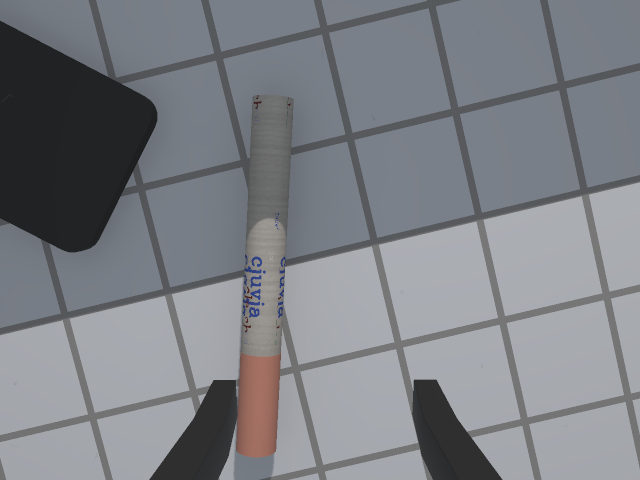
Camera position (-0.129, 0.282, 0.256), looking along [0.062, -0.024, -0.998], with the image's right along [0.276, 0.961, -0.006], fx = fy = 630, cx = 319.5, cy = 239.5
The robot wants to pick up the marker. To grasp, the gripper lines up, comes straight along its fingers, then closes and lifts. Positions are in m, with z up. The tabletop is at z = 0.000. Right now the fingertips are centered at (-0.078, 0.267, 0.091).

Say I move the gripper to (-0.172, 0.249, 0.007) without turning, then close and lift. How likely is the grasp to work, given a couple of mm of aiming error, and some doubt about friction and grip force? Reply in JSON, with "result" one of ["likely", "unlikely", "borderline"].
{"result": "unlikely"}

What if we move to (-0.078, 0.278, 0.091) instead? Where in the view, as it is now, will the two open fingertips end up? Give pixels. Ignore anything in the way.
(274, 387) and (451, 387)

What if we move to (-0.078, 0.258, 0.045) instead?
(228, 363) and (366, 362)

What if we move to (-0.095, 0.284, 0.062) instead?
(284, 301) and (436, 301)

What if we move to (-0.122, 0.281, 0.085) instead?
(242, 221) and (415, 220)
